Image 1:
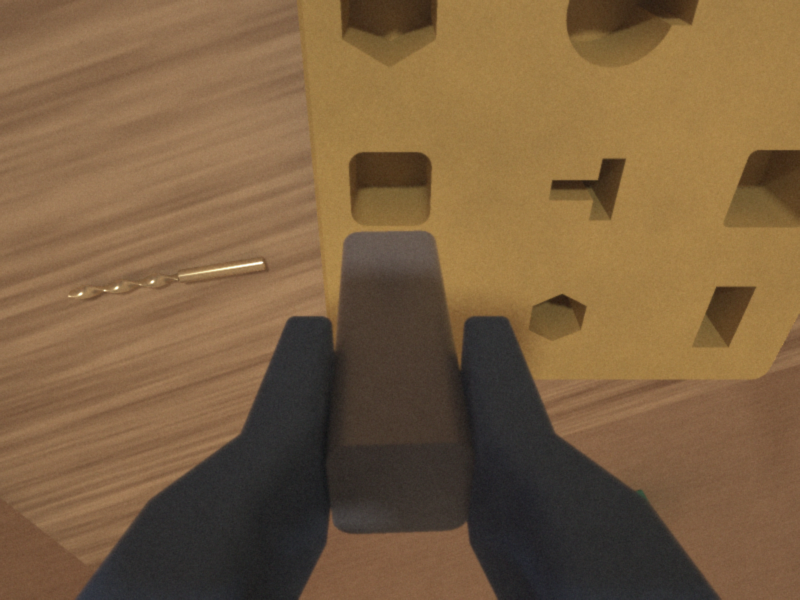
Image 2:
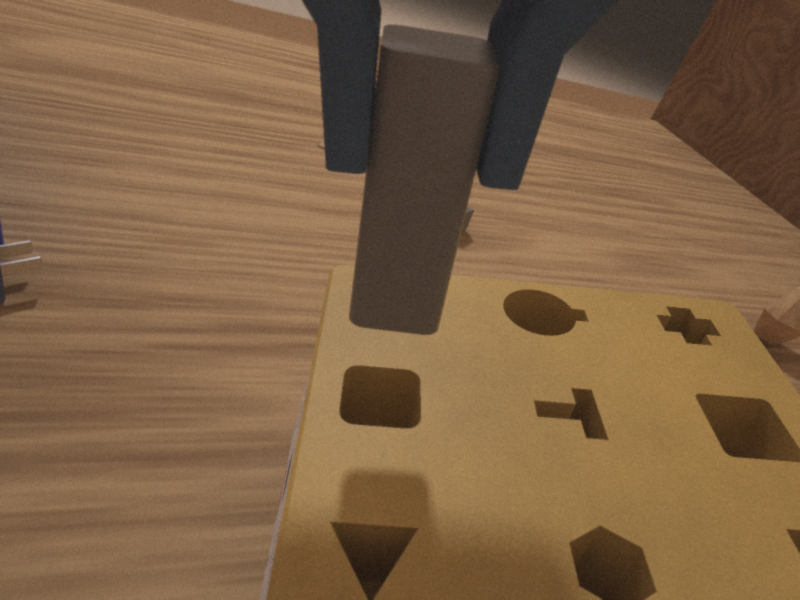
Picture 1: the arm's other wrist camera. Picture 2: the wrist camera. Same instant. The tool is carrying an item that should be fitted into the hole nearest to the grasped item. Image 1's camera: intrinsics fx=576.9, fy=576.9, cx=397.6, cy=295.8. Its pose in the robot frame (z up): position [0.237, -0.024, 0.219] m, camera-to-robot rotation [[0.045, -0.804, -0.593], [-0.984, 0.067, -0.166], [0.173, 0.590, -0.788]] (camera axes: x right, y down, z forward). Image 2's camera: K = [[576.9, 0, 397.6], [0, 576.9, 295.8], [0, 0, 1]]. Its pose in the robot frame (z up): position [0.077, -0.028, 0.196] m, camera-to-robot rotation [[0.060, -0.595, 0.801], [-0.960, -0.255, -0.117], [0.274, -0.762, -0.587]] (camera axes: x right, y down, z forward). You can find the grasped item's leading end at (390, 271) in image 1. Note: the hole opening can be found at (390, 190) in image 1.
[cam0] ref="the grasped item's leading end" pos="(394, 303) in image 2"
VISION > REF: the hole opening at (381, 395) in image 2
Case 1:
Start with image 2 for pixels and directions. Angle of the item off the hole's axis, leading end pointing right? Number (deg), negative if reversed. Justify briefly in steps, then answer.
Leading end at (394, 303)
50 mm back along its center line: (437, 54)
If it were straight, that would be at (426, 55)
The difference has a component of 11.7 px right
At about 6.32 px/mm, that's 11.7 / 6.32 = 1.9 mm
Its rear end leans asin(1.9 / 50) = 2° that way, so its leading end points left
=> -2

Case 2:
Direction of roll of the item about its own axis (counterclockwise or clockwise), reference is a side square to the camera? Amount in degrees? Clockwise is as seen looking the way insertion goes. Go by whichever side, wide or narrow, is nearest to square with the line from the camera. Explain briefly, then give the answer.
Across its leading end, its midline runs from (351, 298) to (437, 309)
Square to the camera, that would run from (351, 296) to (437, 311)
So it's rolled about 5° counterclockwise
=> 5° counterclockwise

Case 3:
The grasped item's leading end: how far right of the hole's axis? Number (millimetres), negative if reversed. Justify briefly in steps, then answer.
Leading end at (394, 303), hole at (381, 395)
Gap along the axis ≈ 30.8 mm
Pushed straight in, it lands at (381, 403)
Its miss has a component of 1.5 px right
Scale that way ≈ 4.1 px/mm
Offset = 1.5 / 4.1 = 0.4 mm
=> 0.4

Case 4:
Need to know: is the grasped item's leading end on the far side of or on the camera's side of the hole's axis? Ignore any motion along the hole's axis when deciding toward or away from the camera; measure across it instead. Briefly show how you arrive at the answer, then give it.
Image 2: leading end at (394, 303), hole at (381, 395)
Image 1: leading end at (390, 271), hole at (390, 190)
Let g be the gap along the axis, d the offset away from image 2's camera, and s the offset to the right in image 2
s ≈ 0.4 mm
In image 2 it looks 19.1 mm out along the axis: 0.68 g + 0.73 d = 19.1
In image 1 it looks 16.0 mm out along the axis: 0.45 g - 0.9 d + 0.02 s = 16.0
Solving: g = 30.7 mm, d = -2.4 mm
=> Camera's side

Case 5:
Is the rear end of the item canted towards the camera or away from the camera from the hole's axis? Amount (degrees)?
1° away
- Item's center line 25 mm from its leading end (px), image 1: (394, 353)
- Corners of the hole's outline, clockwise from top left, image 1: (347, 151), (432, 151), (429, 225), (351, 225)
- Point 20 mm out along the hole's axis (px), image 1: (389, 232)
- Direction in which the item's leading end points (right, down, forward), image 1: [-0.04, -0.58, 0.81]
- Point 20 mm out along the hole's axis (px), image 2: (388, 334)
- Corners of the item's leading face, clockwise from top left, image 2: (354, 274), (435, 284), (439, 336), (347, 325)
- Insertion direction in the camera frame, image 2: [-0.10, 0.79, 0.60]
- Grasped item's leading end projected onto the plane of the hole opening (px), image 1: (391, 199)
